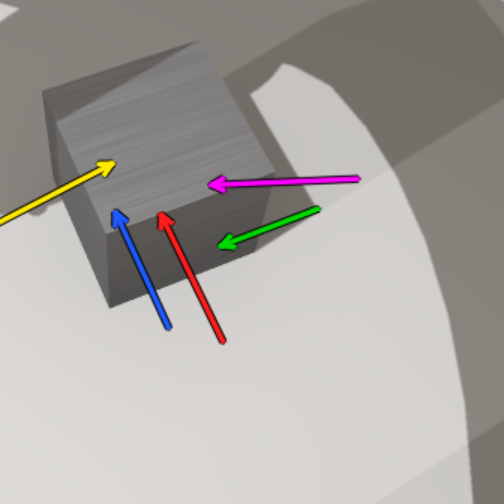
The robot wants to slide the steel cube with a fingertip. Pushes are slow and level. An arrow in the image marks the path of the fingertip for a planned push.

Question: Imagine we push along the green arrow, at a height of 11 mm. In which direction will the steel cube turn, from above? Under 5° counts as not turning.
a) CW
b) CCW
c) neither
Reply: a
